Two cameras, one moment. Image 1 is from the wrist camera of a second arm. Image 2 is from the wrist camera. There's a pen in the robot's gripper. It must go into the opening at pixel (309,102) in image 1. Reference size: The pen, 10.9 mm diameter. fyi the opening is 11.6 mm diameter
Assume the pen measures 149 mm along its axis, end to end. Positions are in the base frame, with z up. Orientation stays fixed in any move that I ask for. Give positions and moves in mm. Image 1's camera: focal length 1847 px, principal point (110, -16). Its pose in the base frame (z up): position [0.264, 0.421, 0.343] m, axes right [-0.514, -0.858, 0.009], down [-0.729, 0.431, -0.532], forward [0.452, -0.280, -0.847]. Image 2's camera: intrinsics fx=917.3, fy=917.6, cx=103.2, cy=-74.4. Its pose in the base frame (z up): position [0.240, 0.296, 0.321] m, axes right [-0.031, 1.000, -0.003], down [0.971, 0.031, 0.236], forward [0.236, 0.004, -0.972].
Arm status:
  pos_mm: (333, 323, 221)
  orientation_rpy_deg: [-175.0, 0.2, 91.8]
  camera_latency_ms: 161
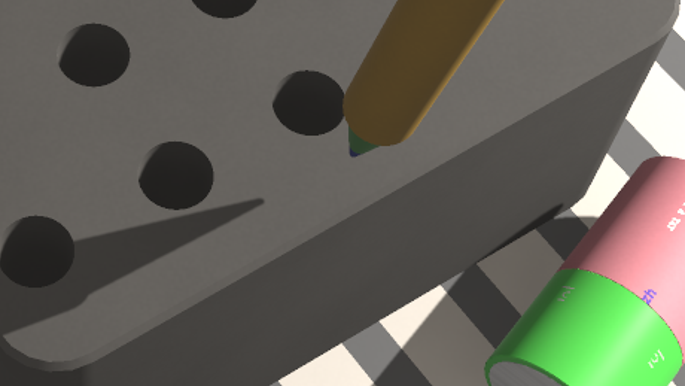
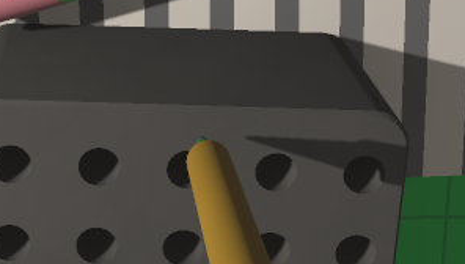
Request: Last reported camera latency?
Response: 161 ms

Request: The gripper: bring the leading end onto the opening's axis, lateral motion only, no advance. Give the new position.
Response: (347, 321, 221)
